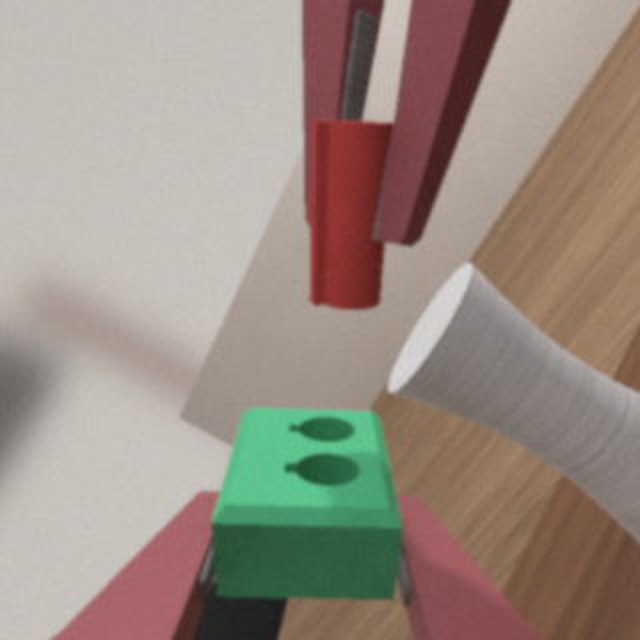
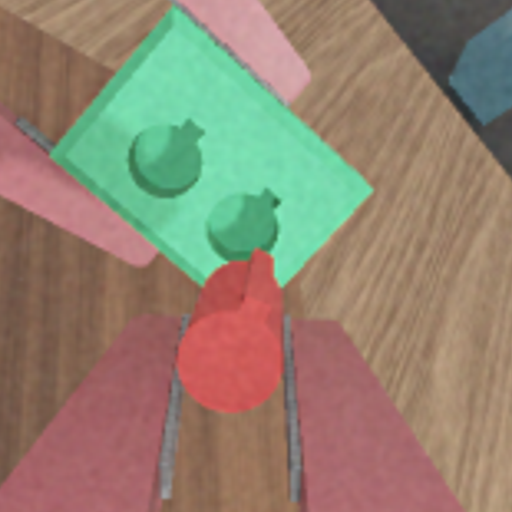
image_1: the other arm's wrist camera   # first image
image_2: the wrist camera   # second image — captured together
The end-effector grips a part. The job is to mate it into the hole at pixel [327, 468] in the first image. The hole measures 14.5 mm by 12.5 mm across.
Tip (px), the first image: x=350, y=300
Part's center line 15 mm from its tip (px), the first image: x=354, y=218
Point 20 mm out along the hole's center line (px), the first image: x=331, y=368
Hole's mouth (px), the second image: x=165, y=161
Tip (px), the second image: x=241, y=301
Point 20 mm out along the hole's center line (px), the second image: x=153, y=179
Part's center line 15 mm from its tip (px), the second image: x=236, y=328
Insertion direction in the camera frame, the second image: [0.00, -0.29, 0.96]
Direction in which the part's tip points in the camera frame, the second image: [0.03, -0.24, 0.97]
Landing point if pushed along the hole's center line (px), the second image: x=243, y=258
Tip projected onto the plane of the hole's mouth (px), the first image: x=343, y=422
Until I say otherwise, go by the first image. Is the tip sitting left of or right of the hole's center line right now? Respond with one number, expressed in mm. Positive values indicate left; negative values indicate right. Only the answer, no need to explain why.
-2.8
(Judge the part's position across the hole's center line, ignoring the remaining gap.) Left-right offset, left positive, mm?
-2.8 mm
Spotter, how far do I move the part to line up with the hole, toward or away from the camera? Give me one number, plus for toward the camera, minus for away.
+21.0 mm
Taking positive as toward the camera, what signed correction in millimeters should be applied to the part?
+21.0 mm
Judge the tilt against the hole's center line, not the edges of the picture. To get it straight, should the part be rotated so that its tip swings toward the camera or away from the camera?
Toward the camera
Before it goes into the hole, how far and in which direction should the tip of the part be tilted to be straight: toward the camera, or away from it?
3° toward the camera
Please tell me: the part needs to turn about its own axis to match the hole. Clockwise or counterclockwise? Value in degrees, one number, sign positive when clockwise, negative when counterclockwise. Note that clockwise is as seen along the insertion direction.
17
